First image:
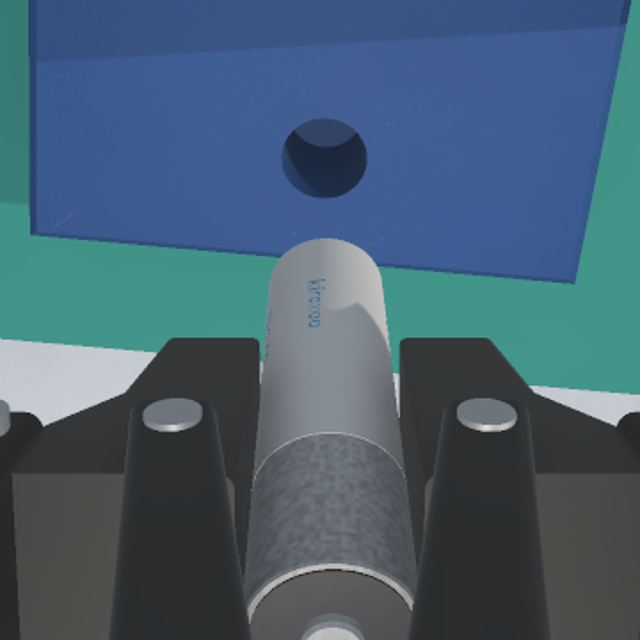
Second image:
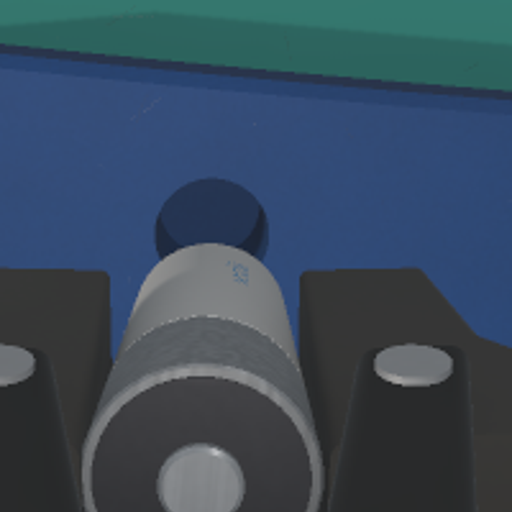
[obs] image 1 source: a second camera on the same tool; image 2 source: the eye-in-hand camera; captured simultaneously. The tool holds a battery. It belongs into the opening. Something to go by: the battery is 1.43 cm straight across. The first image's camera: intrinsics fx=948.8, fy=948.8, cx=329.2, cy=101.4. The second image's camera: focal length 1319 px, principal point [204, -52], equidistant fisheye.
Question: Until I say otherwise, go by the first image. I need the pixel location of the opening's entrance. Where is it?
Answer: [324, 159]
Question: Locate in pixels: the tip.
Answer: [325, 286]
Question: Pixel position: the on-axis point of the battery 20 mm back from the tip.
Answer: [327, 387]
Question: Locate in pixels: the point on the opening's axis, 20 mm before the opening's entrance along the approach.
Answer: [322, 208]
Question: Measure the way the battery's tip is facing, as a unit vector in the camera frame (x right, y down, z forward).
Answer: [-0.01, -0.36, 0.93]
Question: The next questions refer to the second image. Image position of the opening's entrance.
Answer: [211, 234]
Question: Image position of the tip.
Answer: [210, 316]
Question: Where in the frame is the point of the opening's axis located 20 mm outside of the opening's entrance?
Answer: [214, 266]
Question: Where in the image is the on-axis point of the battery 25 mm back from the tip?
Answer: [206, 379]
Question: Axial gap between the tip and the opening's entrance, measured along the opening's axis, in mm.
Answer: 43.5 mm
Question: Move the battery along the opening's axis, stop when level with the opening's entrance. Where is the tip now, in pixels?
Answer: [205, 235]
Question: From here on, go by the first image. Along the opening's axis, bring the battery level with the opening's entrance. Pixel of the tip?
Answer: [329, 158]
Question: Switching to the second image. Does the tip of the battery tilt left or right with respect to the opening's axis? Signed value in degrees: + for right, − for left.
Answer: 1
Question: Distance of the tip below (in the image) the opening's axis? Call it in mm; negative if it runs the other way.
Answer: 0.1
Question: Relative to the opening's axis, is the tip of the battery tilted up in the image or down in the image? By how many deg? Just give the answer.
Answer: 2° down
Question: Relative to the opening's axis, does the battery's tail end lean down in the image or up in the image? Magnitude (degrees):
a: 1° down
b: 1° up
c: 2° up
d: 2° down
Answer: c
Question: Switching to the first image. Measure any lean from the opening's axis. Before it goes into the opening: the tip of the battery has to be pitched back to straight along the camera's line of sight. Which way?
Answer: Away from the lens
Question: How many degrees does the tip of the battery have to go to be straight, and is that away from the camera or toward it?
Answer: 2°, away from the camera
